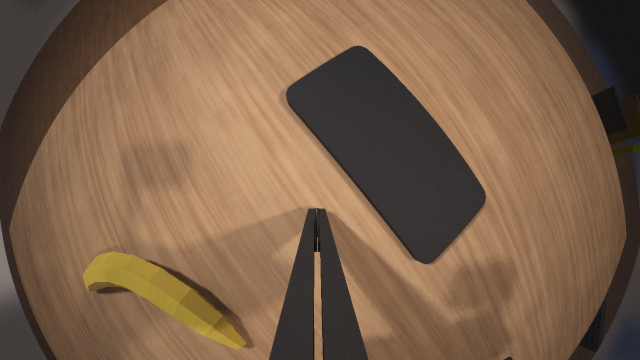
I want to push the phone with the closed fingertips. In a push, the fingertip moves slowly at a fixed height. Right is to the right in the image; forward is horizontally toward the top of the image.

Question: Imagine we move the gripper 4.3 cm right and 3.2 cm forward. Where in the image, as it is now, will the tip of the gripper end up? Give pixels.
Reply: (379, 164)

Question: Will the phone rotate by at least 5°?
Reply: No.

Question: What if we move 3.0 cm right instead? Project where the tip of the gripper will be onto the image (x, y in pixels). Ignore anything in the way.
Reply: (361, 211)
